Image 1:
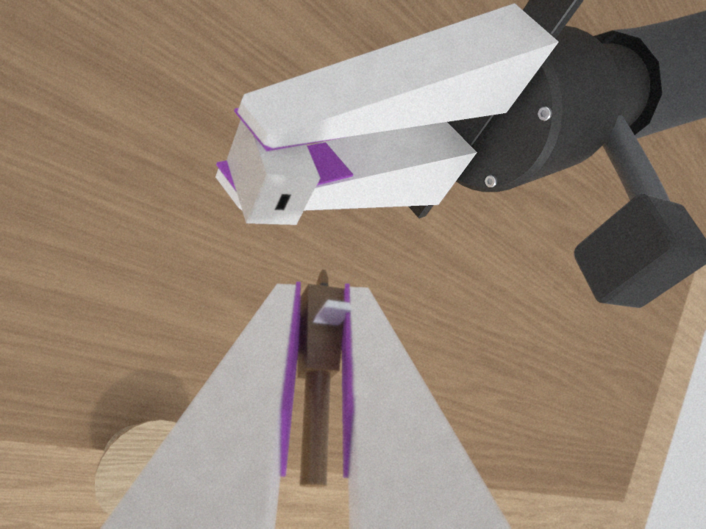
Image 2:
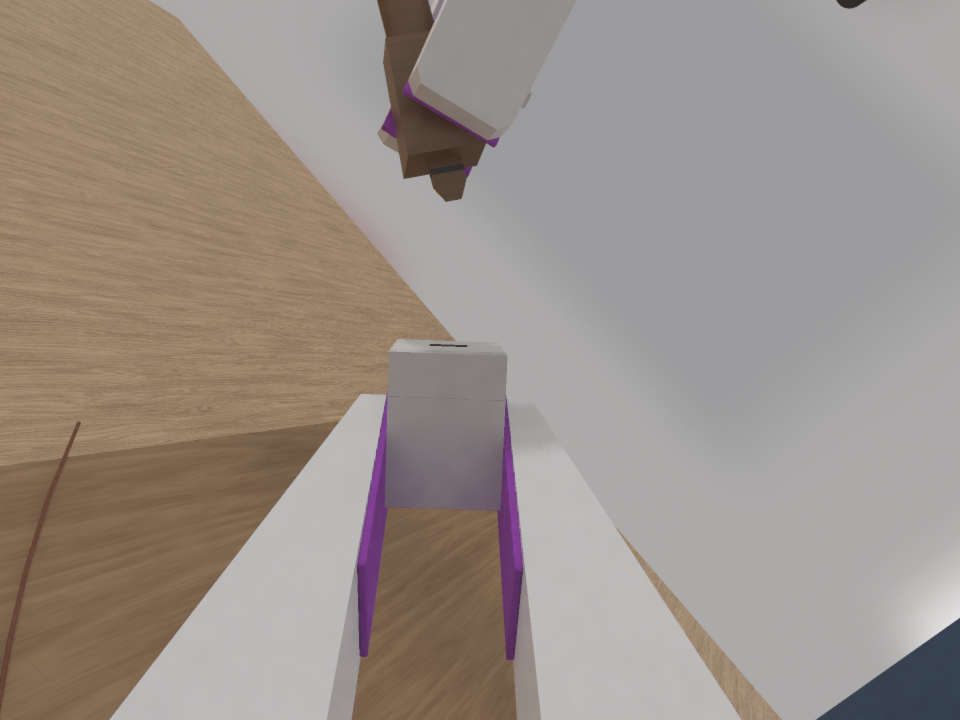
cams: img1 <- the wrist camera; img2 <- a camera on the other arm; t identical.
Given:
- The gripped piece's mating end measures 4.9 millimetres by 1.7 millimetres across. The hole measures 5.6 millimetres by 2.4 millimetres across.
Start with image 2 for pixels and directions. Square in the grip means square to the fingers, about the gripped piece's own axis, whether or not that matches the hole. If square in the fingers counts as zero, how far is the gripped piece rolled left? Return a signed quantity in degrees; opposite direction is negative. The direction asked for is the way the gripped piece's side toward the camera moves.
14
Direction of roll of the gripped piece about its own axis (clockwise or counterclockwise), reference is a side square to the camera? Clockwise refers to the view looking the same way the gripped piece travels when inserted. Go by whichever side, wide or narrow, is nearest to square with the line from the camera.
counterclockwise
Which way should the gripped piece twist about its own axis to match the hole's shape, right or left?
left
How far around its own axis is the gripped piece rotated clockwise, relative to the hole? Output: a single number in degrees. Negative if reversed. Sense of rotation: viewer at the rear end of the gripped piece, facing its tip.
-9
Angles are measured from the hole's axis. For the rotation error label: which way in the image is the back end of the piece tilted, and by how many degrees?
Left, 16°
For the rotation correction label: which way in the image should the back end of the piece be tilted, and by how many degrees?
Right, 16°
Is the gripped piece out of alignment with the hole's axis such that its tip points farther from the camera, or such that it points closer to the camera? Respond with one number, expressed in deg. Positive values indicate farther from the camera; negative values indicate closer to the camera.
-15
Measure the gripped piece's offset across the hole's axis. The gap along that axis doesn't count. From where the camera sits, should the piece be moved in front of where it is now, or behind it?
behind
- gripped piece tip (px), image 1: (322, 271)
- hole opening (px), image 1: (282, 202)
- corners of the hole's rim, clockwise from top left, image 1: (282, 194), (291, 194), (283, 210), (274, 209)
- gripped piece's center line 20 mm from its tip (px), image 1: (318, 354)
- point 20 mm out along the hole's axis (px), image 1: (305, 264)
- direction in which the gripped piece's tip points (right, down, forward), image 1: [0.02, -0.91, 0.42]
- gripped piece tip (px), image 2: (454, 199)
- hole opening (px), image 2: (448, 345)
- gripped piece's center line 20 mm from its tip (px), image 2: (421, 73)
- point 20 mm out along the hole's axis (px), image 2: (453, 215)
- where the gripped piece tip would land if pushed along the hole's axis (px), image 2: (448, 348)
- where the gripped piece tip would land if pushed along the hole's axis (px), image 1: (296, 202)
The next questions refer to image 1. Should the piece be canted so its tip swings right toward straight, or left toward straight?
Left
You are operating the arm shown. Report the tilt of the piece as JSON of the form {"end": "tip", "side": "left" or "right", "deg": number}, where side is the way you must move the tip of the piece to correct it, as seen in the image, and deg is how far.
{"end": "tip", "side": "left", "deg": 21}
